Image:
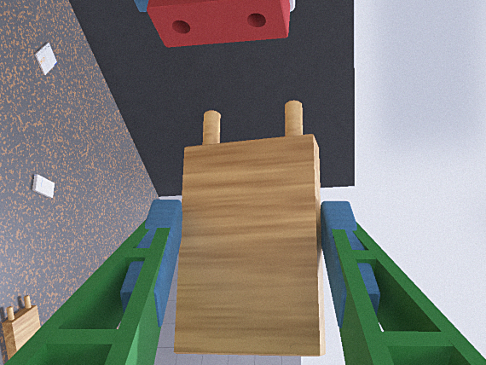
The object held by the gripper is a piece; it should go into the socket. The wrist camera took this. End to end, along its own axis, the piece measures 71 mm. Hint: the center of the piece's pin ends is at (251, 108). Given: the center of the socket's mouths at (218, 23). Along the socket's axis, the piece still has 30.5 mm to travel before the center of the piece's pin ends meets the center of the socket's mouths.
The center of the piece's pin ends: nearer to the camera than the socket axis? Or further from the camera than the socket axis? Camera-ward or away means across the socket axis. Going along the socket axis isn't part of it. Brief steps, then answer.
Tip at (251, 108), socket at (218, 23)
Gap along the axis ≈ 30.5 mm
Pushed straight in, it lands at (259, 33)
Its miss has a component of 2.8 px further from the camera
Scale that way ≈ 2.19 px/mm
Offset = 2.8 / 2.19 = 1.3 mm
Answer: further
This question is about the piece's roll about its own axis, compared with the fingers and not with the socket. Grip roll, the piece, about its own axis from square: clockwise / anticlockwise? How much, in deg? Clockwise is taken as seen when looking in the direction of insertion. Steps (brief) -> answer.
Across its tip, its midline runs from (204, 114) to (301, 102)
Square in the fingers, that would run from (201, 107) to (302, 108)
So it's rolled about 16° anticlockwise
Answer: 16° anticlockwise
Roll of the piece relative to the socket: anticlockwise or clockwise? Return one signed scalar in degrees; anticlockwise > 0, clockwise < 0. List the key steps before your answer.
Across its tip, its midline runs from (204, 114) to (301, 102)
Matched to the socket, that would run from (203, 112) to (302, 103)
So it's rolled about 4° anticlockwise
Answer: +4
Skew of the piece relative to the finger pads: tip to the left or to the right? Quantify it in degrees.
0°
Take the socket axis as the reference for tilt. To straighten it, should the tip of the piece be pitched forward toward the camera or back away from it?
The tip should be pitched back away from the camera.
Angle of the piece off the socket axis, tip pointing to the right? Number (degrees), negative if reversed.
-6
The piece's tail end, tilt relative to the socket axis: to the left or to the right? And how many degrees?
6° right
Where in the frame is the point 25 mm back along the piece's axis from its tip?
(251, 186)
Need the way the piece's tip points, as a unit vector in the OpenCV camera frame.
[0.01, -0.96, 0.29]
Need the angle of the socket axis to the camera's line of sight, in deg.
46
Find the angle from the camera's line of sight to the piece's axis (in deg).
64
